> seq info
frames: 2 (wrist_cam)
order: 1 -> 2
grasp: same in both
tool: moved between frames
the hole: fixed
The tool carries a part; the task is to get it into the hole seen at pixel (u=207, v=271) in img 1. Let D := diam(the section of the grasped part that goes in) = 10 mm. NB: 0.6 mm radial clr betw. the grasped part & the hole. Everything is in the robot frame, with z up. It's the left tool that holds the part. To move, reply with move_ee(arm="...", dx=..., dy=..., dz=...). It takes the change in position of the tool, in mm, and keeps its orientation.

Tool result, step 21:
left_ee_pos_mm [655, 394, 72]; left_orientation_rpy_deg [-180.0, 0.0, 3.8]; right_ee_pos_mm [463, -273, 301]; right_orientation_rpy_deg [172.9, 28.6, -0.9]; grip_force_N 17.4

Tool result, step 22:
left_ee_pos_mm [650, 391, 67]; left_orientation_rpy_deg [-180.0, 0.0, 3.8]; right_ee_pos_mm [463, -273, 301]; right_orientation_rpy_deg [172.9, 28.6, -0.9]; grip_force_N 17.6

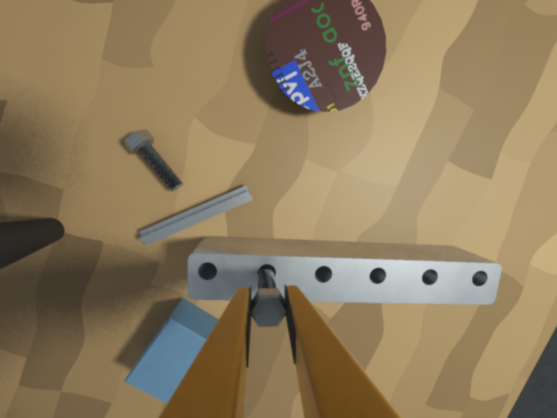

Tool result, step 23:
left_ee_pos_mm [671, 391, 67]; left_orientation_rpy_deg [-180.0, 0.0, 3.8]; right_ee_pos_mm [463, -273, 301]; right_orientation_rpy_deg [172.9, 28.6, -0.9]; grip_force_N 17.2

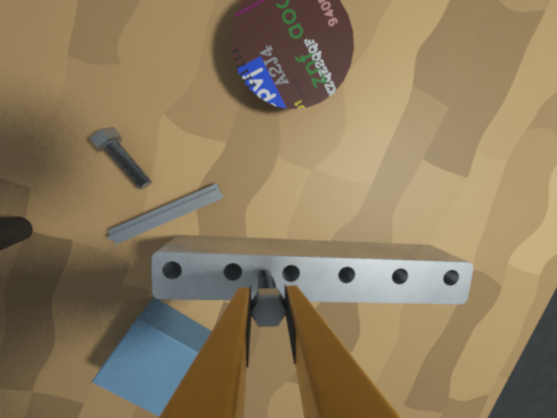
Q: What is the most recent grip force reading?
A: 17.2 N
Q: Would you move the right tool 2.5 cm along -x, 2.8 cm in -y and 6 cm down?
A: move_ee(arm="right", dx=-25, dy=-28, dz=-60)
